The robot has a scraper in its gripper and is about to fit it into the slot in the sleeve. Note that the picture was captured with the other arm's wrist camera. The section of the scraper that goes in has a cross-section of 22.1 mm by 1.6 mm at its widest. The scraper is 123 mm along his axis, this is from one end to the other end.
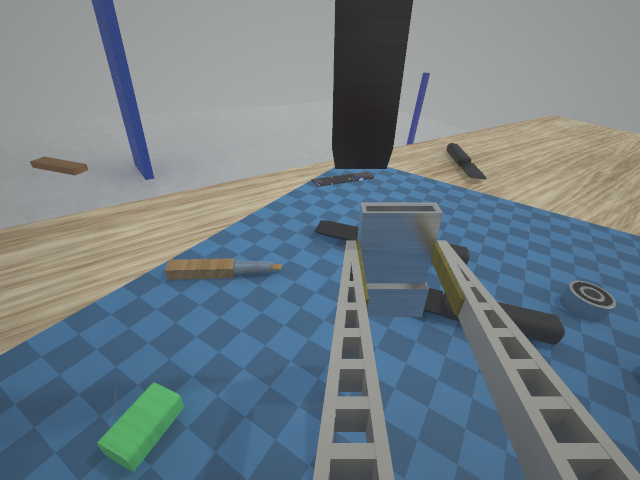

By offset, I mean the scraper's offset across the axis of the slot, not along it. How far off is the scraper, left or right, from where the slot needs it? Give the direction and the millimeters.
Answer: 16 mm left

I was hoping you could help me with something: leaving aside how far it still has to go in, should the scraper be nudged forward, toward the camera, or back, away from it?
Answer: forward

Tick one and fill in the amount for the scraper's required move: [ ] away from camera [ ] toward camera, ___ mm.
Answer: Toward camera, 7 mm

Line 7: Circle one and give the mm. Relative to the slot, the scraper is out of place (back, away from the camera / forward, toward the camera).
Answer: Back, away from the camera, 7 mm
